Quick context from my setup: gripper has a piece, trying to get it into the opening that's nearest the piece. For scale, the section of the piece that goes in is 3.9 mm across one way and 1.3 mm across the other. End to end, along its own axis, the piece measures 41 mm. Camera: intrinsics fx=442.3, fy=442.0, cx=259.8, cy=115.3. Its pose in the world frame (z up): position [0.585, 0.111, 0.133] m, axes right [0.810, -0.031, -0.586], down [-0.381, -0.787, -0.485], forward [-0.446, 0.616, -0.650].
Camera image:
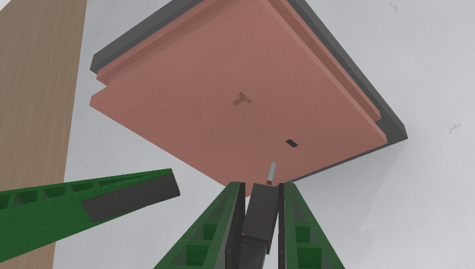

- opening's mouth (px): [291, 143]
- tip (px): [273, 165]
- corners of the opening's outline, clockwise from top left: [284, 141], [290, 138], [298, 145], [293, 147]
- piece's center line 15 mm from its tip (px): [262, 213]
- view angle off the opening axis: 56°
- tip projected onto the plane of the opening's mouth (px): [272, 147]
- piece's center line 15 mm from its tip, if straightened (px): [276, 213]
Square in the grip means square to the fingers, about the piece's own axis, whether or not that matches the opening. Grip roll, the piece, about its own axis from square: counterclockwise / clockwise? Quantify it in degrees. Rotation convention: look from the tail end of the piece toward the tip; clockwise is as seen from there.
Unclear from this view: somewhere between 19° clockwise and 12° counterclockwise. I'd look again from closer, or from another side.
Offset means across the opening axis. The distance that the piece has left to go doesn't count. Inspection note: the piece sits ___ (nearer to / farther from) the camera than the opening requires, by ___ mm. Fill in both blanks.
Farther from, 1.5 mm
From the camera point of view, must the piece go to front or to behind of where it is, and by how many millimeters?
To front, 1.5 mm
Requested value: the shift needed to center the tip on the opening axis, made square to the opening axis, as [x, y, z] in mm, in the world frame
[5.7, 0.0, -1.7]
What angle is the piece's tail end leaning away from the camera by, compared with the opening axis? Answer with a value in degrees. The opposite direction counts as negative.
1
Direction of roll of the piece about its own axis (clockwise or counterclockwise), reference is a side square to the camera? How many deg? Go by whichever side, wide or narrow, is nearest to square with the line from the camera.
Can't tell exactly from this view: somewhere between 2° clockwise and 30° counterclockwise. I'd look again from closer, or from another side.
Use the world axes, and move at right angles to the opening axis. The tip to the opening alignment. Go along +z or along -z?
-z
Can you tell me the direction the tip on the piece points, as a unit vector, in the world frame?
[0.22, 0.97, -0.11]
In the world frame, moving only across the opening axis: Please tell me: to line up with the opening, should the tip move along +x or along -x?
+x
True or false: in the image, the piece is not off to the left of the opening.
False
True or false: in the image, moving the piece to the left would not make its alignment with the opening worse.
False
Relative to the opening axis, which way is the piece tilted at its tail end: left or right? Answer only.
left
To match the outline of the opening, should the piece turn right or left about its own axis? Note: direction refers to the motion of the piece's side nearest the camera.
left
